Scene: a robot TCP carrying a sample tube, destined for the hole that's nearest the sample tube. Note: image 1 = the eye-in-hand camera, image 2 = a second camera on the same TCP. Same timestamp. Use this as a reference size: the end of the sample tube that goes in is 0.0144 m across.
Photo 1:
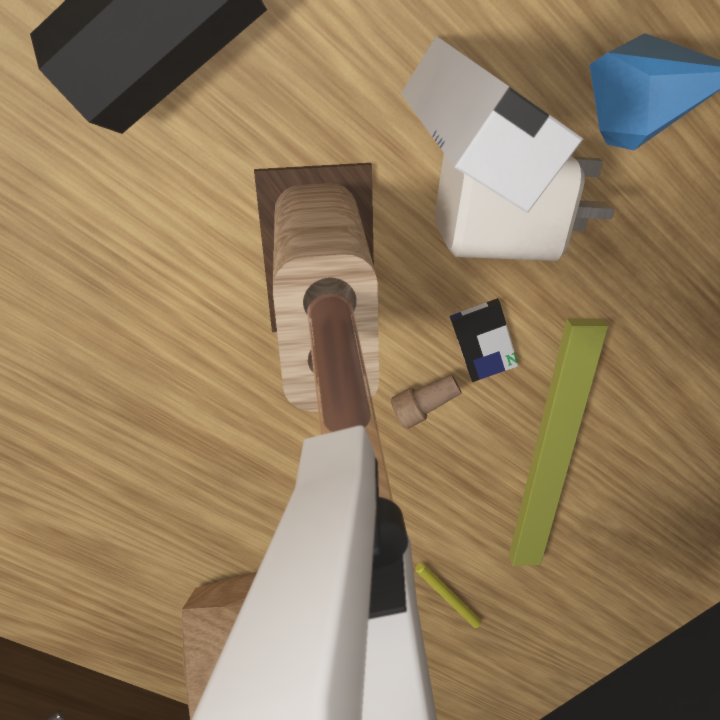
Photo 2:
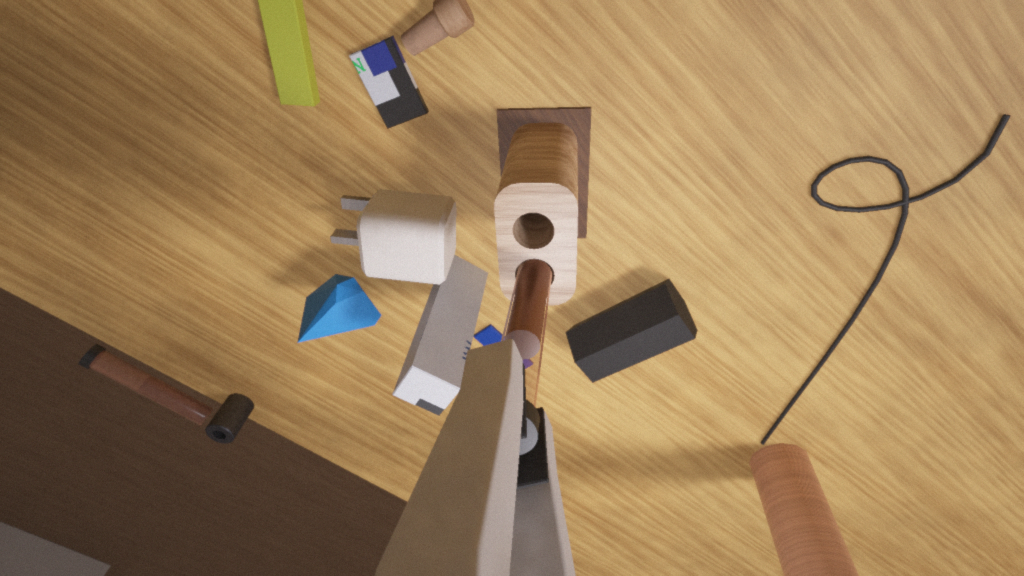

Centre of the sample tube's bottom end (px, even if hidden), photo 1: [329, 310]
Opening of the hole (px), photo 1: [329, 302]
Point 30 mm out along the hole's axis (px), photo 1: [336, 351]
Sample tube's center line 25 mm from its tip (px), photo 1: [337, 358]
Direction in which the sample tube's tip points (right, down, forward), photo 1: [-0.12, -0.60, 0.79]
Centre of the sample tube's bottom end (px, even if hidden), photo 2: [534, 273]
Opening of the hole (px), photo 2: [534, 275]
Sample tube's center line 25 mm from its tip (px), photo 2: [529, 305]
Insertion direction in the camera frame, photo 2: [0.10, -0.58, 0.81]
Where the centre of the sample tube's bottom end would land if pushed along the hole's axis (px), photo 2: [535, 271]
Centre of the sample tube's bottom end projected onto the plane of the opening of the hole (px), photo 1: [329, 308]
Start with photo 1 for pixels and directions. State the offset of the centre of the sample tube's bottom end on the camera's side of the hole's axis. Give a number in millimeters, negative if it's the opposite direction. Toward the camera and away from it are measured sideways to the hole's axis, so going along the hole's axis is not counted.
-2.2
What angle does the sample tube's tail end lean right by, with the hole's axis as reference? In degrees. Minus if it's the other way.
1
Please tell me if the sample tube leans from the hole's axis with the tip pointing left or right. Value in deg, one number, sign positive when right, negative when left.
-1
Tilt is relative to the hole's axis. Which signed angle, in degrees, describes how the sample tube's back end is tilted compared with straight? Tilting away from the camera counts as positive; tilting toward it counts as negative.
+5°
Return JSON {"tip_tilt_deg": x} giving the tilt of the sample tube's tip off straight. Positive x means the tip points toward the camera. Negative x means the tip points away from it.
{"tip_tilt_deg": 5}
